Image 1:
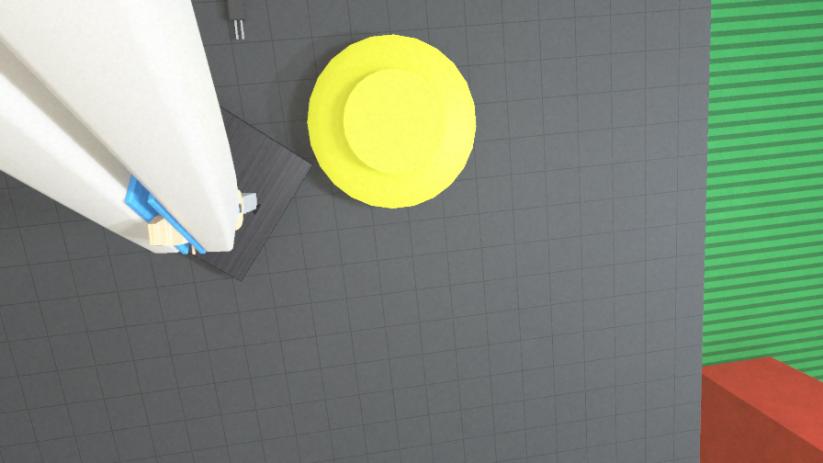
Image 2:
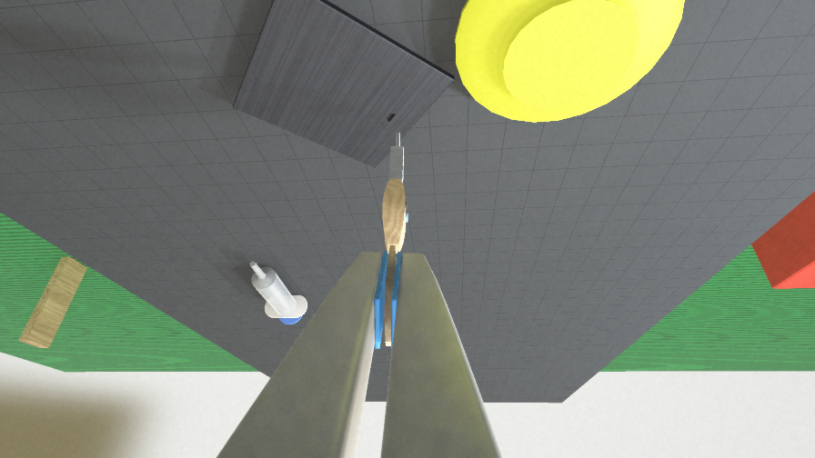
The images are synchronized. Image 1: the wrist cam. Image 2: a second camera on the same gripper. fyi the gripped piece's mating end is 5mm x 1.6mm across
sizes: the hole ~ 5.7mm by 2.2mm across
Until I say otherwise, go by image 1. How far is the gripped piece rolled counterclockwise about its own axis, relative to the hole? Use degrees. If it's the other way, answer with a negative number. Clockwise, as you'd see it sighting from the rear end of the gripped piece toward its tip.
33
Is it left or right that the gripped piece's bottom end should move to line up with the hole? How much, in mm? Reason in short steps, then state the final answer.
Tip at [254, 199], hole at [255, 208]
Gap along the axis ≈ 17.1 mm
Pushed straight in, it lands at [264, 195]
Its miss has a component of 9.6 px right
Scale that way ≈ 2.23 px/mm
Offset = 9.6 / 2.23 = 4.3 mm
=> Left, 4.3 mm
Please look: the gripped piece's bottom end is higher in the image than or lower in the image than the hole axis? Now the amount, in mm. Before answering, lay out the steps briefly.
Tip at [254, 199], hole at [255, 208]
Gap along the axis ≈ 17.1 mm
Pushed straight in, it lands at [264, 195]
Its miss has a component of 13.0 px toward the top of the picture
Scale that way ≈ 2.16 px/mm
Offset = 13.0 / 2.16 = 6.0 mm
=> Higher, 6.0 mm
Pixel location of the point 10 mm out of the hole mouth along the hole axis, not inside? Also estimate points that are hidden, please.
[249, 211]
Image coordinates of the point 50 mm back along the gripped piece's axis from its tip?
[211, 214]
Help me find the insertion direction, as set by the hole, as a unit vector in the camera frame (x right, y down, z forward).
[-0.10, -0.17, 0.98]
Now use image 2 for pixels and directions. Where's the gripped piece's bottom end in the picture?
[398, 136]
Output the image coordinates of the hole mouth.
[389, 117]
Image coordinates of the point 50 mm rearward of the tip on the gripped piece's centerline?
[393, 241]
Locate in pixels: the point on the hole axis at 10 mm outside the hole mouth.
[388, 133]
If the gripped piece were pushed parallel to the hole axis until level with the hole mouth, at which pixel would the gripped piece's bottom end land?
[399, 107]
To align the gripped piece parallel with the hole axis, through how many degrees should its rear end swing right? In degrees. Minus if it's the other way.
0
